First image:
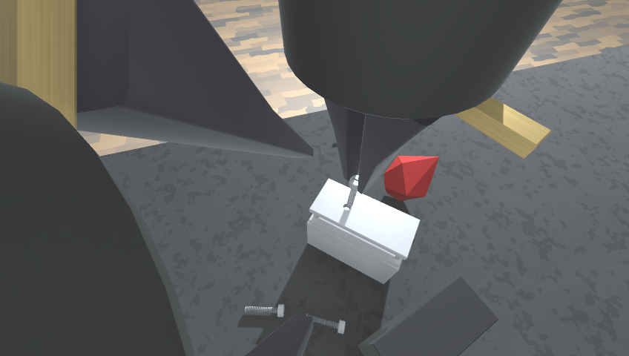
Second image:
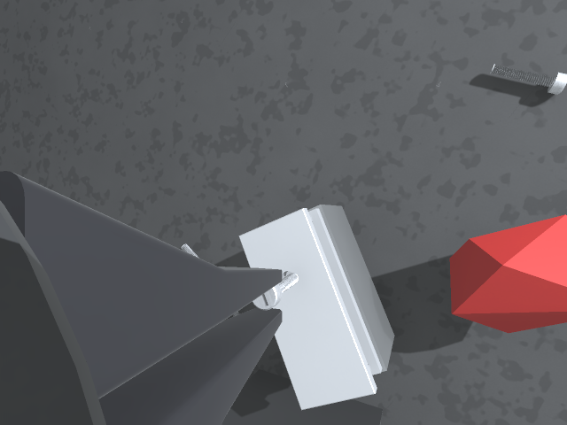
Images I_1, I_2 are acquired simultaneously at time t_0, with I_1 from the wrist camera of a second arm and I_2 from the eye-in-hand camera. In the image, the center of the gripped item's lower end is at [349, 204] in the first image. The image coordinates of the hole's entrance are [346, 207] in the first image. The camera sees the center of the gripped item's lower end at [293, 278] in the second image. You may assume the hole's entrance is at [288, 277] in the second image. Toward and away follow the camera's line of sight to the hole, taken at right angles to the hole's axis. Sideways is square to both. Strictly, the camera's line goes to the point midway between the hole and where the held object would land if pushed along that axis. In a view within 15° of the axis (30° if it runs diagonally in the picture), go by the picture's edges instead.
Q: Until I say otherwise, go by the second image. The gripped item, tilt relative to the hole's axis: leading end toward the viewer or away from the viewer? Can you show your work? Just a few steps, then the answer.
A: Leading end at [293, 278]
30 mm back along its center line: [266, 294]
If it were straight, that would be at [263, 294]
The difference has a component of 2.4 px toward the viewer
At about 2.67 px/mm, that's 2.4 / 2.67 = 0.9 mm
Its tail end leans asin(0.9 / 30) = 2° that way, so its leading end points away from the viewer
So: away
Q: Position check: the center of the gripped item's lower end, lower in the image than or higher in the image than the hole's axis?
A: lower
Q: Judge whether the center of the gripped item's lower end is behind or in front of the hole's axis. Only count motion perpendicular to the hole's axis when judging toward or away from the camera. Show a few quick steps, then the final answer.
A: The second image: leading end at [293, 278], hole at [288, 277]
The first image: leading end at [349, 204], hole at [346, 207]
Let g be the gap along the axis, d the offset away from the second image's camera, and s the offset downward in the second image
s ≈ 1.3 mm
In the second image it looks -1.8 mm out along the axis: 0.39 g + 0.92 d - 0.01 s = -1.8
In the first image it looks 2.5 mm out along the axis: 0.48 g - 0.87 d - 0.1 s = 2.5
Solving: g = 1.1 mm, d = -2.4 mm
So: in front
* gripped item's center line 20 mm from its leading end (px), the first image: [353, 190]
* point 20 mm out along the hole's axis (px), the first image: [350, 193]
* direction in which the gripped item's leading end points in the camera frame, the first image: [-0.04, 0.57, 0.82]
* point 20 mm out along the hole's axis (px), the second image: [269, 287]
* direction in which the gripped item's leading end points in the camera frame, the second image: [0.33, 0.00, 0.95]
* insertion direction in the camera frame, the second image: [0.36, 0.00, 0.93]
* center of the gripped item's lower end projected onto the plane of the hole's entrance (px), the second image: [294, 278]
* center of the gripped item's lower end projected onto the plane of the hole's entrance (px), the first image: [349, 205]
